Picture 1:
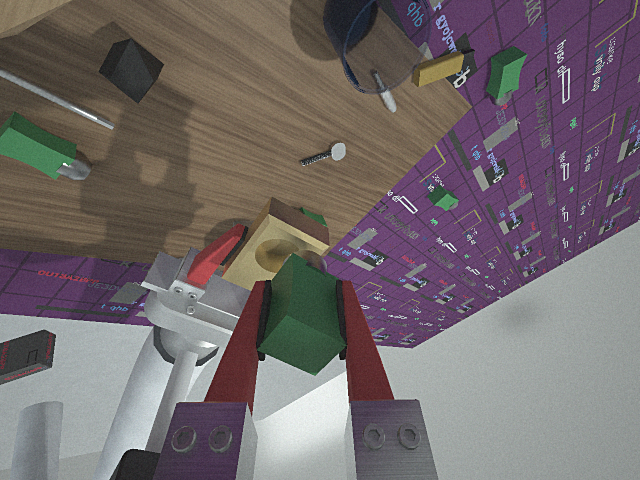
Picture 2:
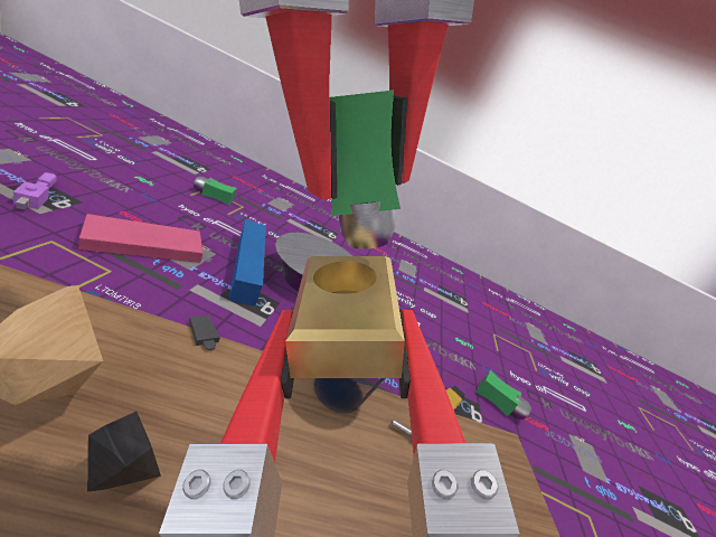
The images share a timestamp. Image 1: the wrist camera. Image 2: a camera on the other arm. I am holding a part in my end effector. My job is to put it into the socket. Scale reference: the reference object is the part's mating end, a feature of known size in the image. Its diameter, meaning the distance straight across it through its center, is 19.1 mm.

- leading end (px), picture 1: (304, 263)
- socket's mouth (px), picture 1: (278, 256)
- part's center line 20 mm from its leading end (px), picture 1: (303, 292)
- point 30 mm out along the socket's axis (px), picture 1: (271, 309)
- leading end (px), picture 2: (369, 242)
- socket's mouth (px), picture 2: (345, 276)
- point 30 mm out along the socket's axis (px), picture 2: (343, 189)
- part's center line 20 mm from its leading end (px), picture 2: (363, 184)
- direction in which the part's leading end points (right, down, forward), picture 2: [0.10, 0.93, 0.36]
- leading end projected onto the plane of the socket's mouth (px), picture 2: (368, 262)
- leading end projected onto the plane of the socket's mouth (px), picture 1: (305, 251)
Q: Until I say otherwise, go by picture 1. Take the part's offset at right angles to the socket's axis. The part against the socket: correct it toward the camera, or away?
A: away
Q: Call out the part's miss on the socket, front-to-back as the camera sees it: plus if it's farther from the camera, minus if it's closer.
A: -4.7 mm
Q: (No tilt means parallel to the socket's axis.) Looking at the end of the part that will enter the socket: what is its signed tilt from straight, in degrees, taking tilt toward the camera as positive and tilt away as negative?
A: -10°
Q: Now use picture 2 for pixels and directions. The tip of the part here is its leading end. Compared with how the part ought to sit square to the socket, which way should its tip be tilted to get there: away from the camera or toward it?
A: Away from the camera
